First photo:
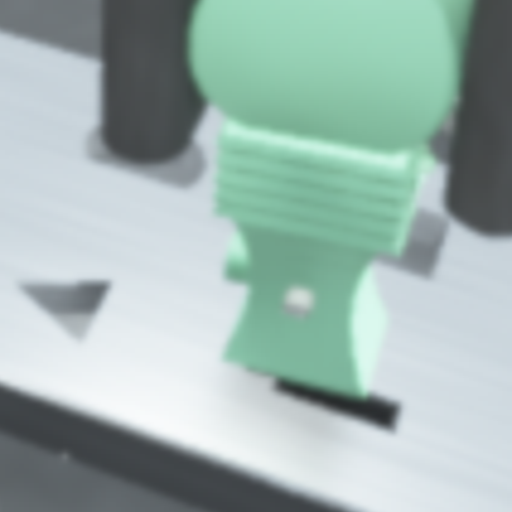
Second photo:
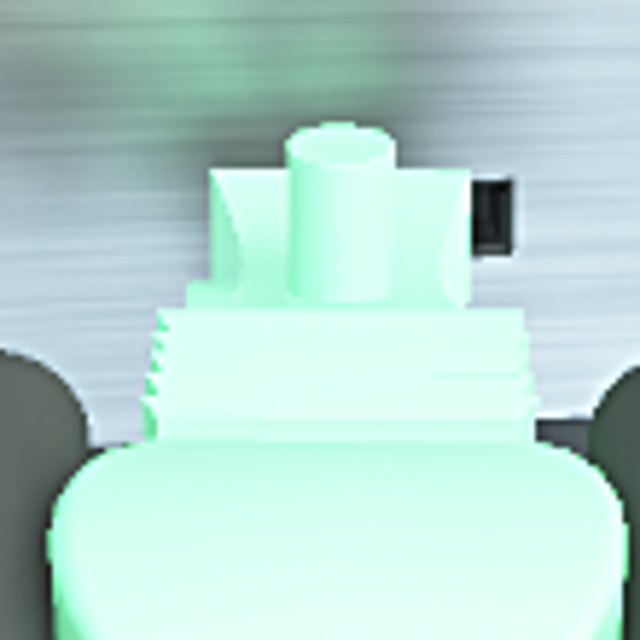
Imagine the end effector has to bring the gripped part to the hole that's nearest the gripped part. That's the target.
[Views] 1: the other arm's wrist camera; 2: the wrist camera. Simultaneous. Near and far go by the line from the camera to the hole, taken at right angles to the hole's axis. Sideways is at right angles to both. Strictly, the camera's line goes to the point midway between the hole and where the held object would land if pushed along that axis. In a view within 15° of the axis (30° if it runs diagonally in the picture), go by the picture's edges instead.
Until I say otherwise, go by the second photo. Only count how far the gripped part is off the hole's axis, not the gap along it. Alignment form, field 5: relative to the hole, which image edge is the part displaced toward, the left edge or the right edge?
Left edge
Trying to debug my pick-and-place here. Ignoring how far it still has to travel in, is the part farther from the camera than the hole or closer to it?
Closer
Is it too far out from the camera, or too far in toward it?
Too far in toward the camera, 1.7 mm.
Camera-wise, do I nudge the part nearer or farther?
farther
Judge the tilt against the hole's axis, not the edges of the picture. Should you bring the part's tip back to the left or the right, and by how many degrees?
The left, 8°
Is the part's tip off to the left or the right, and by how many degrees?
The right, 8°
